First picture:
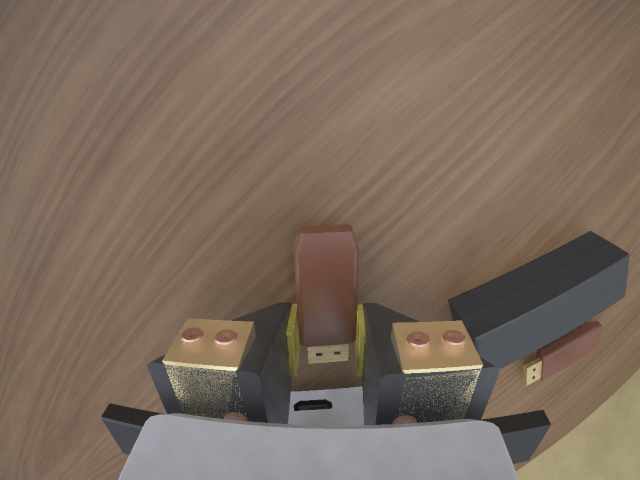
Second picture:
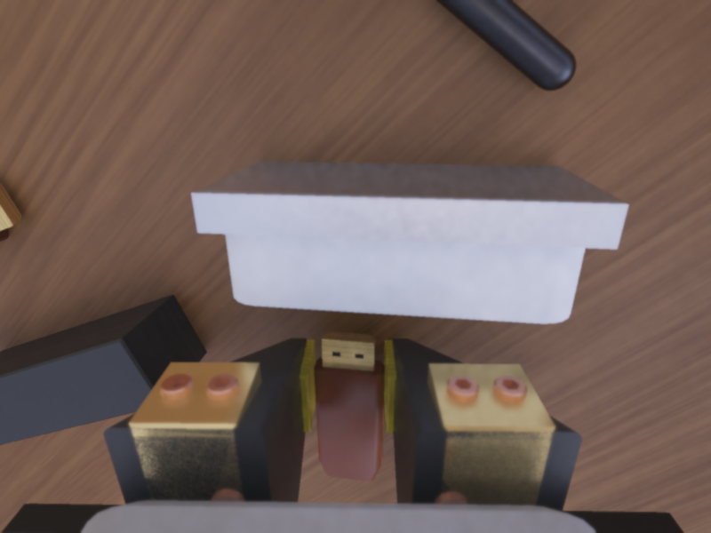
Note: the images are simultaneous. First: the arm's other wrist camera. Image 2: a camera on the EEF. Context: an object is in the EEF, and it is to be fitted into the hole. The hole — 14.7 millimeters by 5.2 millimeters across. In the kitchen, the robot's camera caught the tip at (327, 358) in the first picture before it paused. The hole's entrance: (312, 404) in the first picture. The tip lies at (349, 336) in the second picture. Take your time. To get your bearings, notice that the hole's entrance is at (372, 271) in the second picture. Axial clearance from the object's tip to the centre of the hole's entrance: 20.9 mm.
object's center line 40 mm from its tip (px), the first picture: (326, 257)
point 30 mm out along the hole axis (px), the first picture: (309, 346)
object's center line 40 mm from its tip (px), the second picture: (350, 449)
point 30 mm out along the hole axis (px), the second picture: (370, 374)
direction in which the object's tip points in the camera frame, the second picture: [-0.01, -0.92, -0.40]
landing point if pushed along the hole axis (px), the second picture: (348, 264)
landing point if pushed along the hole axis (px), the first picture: (328, 397)
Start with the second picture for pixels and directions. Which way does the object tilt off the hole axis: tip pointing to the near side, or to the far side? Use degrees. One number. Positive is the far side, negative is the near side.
0
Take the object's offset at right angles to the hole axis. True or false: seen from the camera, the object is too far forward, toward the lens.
False
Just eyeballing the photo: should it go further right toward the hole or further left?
It should go further right.
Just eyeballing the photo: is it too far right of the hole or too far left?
It's too far left.
